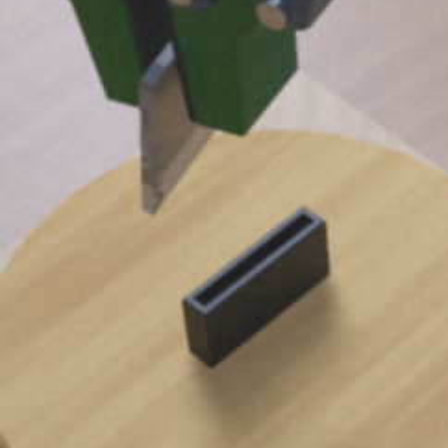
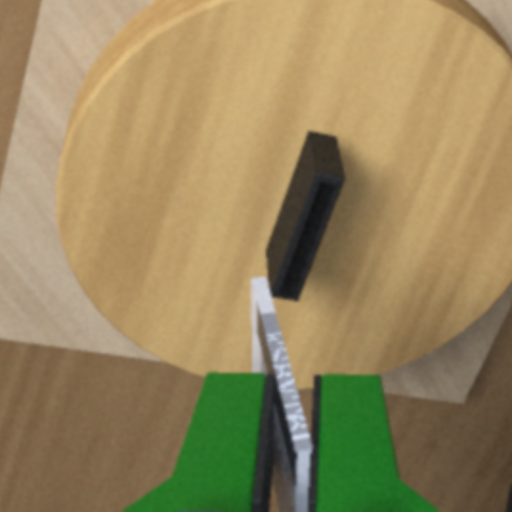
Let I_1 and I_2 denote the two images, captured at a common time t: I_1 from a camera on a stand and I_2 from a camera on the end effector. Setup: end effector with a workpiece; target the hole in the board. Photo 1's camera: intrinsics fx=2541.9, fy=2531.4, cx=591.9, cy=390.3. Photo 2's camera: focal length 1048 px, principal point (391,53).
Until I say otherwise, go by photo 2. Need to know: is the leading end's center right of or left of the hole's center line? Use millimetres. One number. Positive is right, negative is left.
-9

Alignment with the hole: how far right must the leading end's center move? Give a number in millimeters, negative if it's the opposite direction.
+9

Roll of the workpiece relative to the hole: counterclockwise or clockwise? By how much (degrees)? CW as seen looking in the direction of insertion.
counterclockwise, 16°

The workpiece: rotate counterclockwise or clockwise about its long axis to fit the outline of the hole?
clockwise

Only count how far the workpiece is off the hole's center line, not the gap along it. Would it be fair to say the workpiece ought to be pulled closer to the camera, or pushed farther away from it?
pulled

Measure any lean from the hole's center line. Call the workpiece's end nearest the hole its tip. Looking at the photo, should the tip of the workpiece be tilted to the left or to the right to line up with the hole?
To the right.

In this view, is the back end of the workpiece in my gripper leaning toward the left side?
No

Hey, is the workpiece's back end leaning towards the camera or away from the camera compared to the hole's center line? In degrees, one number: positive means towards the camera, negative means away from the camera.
-3

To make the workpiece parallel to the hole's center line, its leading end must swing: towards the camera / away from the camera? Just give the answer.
away
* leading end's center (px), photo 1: (187,159)
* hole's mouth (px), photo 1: (254,259)
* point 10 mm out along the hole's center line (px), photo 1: (250,218)
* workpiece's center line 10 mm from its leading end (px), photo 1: (187,120)
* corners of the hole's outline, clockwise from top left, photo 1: (192,298), (303,211), (315,220), (204,307)
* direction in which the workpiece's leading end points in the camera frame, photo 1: [-0.14, 0.51, 0.85]
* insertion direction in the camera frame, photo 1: [-0.03, 0.60, 0.80]
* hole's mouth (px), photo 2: (306,240)
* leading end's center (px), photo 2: (258,335)
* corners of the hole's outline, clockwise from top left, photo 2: (320,181), (336,184), (293,296), (278,294)
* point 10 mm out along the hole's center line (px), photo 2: (311,278)
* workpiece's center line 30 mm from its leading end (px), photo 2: (299,499)
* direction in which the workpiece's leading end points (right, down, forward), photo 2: [-0.28, -0.50, 0.82]
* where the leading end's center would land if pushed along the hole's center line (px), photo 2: (252,250)
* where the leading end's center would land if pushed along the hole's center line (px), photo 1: (199,246)

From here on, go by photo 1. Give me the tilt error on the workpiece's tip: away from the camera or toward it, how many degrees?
Away from the camera, 7°

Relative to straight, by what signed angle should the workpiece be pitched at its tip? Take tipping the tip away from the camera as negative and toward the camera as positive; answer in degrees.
+7°
